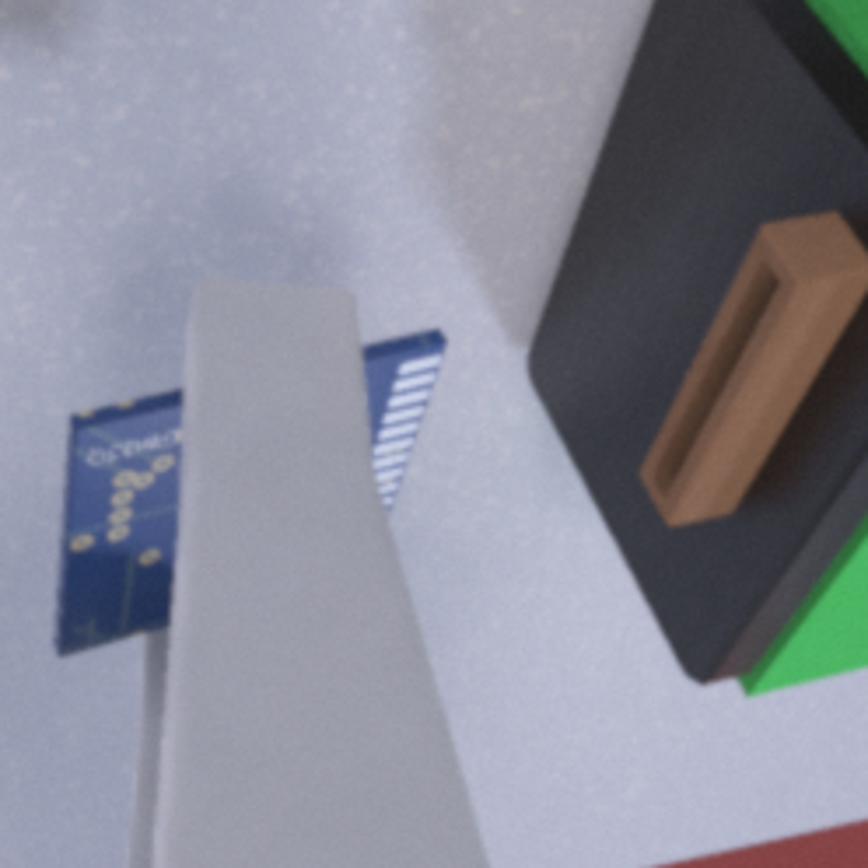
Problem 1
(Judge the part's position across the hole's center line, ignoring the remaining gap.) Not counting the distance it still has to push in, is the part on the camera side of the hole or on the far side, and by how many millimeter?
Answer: On the camera side, 2 mm.

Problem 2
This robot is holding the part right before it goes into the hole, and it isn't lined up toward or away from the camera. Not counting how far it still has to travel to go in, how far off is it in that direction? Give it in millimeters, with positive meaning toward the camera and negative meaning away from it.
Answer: +2 mm

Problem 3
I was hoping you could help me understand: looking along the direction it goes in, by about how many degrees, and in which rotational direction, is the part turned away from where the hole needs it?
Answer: 2° counterclockwise

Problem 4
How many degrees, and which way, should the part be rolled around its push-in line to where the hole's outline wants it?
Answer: 2° clockwise.

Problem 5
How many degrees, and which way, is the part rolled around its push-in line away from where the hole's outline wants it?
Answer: 2° counterclockwise.

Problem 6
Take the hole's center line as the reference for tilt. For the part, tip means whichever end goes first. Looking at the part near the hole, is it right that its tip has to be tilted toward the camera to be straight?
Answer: Yes

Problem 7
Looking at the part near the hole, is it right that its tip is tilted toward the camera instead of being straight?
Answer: No

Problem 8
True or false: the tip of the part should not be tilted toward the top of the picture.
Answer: True
